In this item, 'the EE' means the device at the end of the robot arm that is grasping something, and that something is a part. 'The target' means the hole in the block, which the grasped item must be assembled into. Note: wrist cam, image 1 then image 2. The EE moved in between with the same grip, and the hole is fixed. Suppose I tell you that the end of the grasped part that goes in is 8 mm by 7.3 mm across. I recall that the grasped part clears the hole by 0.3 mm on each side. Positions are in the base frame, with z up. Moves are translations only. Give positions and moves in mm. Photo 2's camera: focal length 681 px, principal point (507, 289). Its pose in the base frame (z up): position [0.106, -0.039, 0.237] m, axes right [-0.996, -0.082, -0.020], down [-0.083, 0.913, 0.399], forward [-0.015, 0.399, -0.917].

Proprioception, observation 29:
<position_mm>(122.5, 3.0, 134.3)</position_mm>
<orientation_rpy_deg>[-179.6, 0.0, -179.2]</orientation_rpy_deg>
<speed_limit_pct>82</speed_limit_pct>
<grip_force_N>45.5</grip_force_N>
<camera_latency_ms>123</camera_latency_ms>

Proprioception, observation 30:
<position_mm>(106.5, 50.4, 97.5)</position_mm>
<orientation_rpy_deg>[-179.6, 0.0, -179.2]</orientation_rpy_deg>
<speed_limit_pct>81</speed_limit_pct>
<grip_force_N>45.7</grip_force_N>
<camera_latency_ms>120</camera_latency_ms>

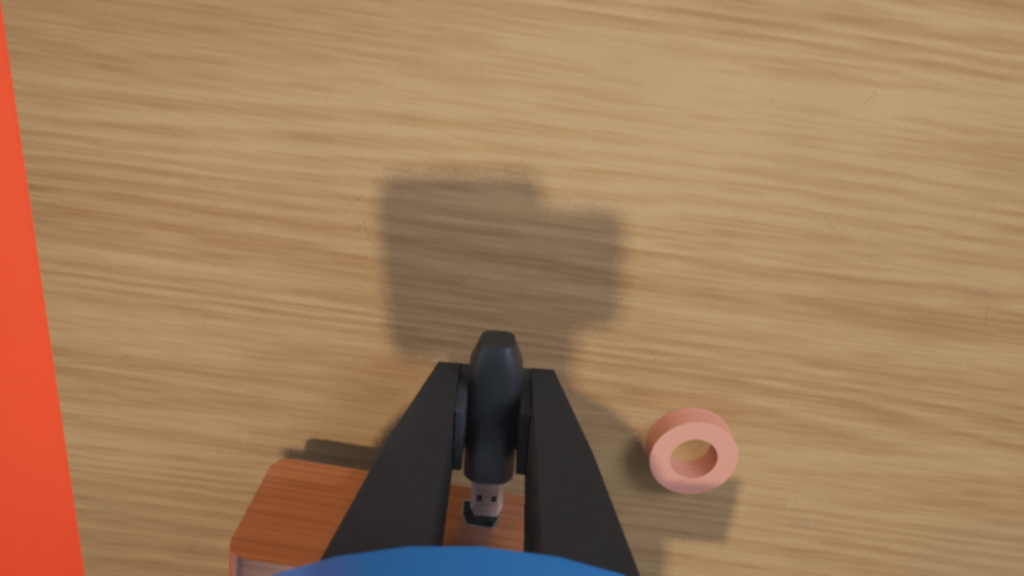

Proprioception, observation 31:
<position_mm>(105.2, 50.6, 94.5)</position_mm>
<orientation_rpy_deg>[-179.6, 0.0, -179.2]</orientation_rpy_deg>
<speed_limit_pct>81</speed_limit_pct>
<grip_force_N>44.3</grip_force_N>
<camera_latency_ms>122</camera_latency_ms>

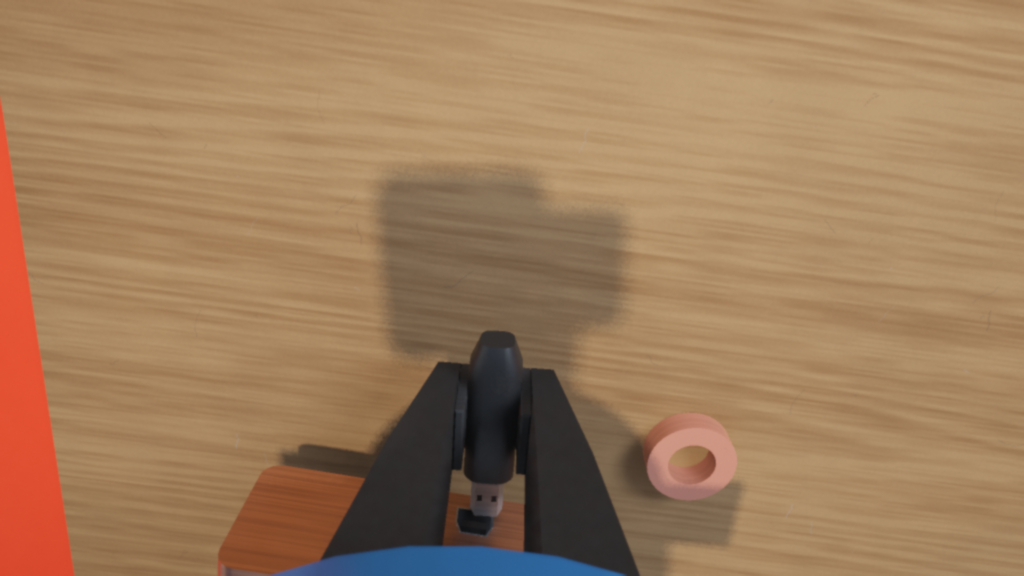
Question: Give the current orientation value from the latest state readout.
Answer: [-179.6, 0.0, -179.2]
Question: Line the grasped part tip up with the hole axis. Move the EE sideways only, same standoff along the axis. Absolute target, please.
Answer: (107.6, 50.4, 98.7)
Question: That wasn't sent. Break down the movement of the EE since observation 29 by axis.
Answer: (-17.3, 47.6, -39.8)
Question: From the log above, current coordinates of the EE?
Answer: (105.2, 50.6, 94.5)
